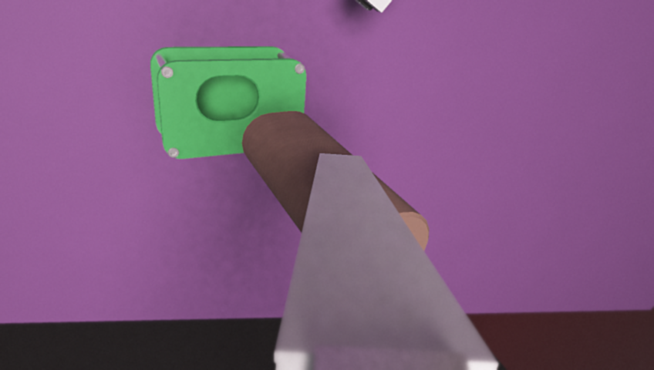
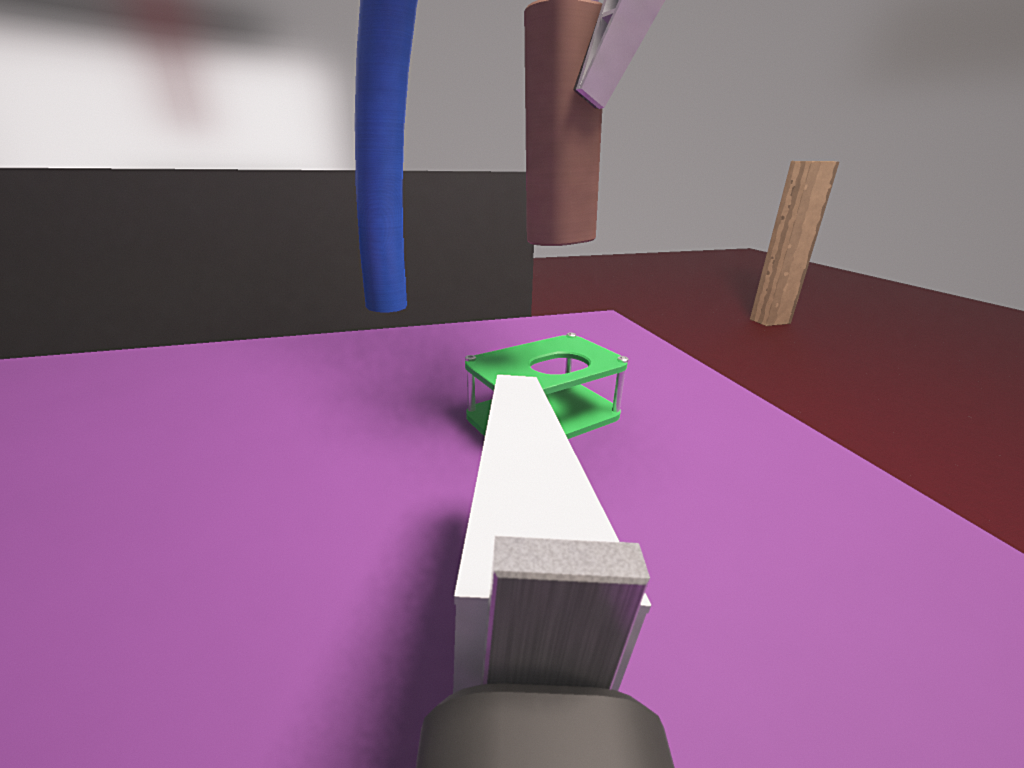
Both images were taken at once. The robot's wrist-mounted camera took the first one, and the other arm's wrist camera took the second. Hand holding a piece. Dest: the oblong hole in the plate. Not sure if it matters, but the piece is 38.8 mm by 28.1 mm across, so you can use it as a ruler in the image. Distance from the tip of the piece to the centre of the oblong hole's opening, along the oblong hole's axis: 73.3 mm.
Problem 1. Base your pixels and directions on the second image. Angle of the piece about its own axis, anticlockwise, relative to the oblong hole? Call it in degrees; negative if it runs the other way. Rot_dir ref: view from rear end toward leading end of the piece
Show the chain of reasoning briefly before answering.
Across its leading end, its midline runs from (534, 244) to (586, 237)
Matched to the oblong hole, that would run from (534, 244) to (587, 237)
So it's rolled about 1° anticlockwise
Answer: 1

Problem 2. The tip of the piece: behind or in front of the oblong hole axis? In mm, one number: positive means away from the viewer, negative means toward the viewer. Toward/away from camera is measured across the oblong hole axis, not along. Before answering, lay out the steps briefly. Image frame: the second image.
The second image: leading end at (561, 240), oblong hole at (559, 362)
The first image: leading end at (278, 137), oblong hole at (229, 99)
Let g be the gap along the axis, d the offset away from the second image's camera, and s the offset to the right in the second image
s ≈ -3.7 mm
In the second image it looks 64.6 mm out along the axis: 0.92 g + 0.4 d = 64.6
In the first image it looks 7.6 mm across the axis (right is positive): -0.97 d - 0.25 s = 7.6
Solving: g = 73.2 mm, d = -6.9 mm
Answer: -6.9

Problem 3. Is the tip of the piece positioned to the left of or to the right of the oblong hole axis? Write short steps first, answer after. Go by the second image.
Leading end at (561, 240), oblong hole at (559, 362)
Gap along the axis ≈ 73.3 mm
Pushed straight in, it lands at (553, 366)
Its miss has a component of 6.0 px to the left
Scale that way ≈ 1.65 px/mm
Offset = 6.0 / 1.65 = 3.6 mm
Answer: Left
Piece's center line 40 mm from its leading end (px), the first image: (312, 173)
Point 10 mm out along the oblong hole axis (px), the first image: (233, 104)
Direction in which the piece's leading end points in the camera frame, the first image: [-0.44, -0.47, 0.77]
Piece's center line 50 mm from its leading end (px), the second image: (563, 134)
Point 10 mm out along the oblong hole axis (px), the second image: (560, 347)
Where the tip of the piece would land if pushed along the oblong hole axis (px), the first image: (240, 94)

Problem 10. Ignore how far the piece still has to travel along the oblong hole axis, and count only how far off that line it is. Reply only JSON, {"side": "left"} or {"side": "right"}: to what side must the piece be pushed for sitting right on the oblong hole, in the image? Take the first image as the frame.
{"side": "left"}

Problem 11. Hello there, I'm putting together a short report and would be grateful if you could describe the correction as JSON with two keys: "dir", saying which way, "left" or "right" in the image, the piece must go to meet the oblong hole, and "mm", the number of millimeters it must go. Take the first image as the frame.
{"dir": "left", "mm": 7.5}
